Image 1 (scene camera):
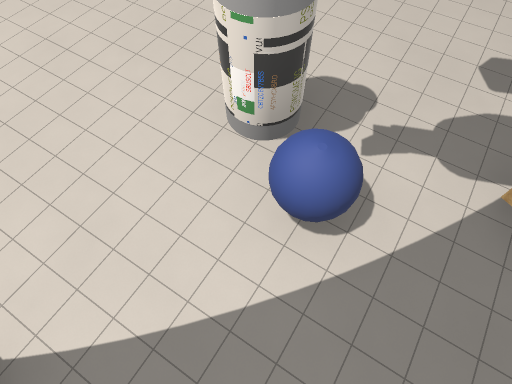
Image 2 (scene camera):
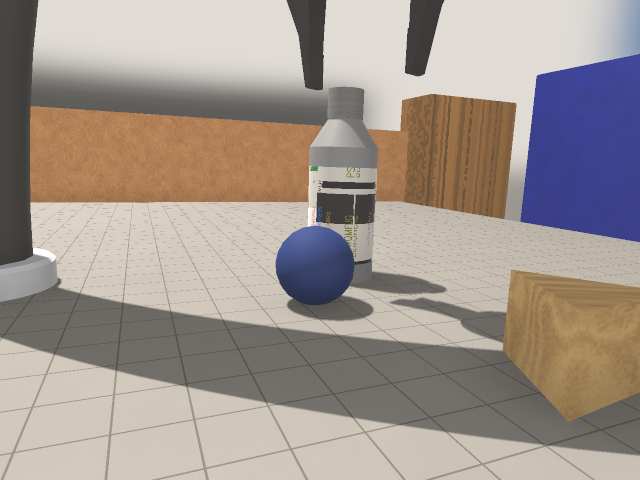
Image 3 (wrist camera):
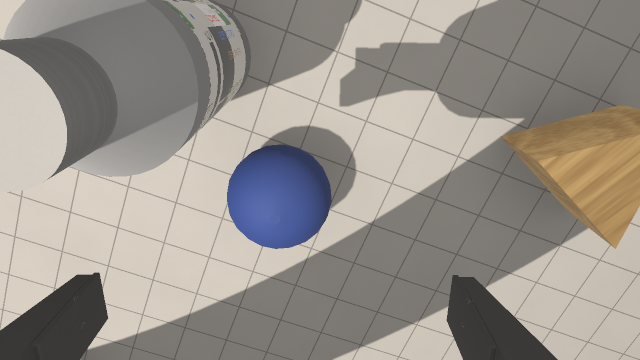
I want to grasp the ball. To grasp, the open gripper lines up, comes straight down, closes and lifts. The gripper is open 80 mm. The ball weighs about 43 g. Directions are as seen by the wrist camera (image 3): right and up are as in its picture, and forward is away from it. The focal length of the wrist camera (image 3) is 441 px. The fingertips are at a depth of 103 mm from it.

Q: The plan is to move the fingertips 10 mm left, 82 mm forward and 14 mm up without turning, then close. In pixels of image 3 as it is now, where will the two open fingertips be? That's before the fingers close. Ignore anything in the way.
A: (177, 209) and (369, 210)

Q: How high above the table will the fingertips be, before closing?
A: 61 mm

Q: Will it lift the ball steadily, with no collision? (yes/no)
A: no

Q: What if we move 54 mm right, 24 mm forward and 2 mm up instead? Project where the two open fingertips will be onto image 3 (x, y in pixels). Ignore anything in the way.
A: (334, 264) and (612, 266)

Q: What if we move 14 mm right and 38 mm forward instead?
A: (206, 264) and (457, 265)
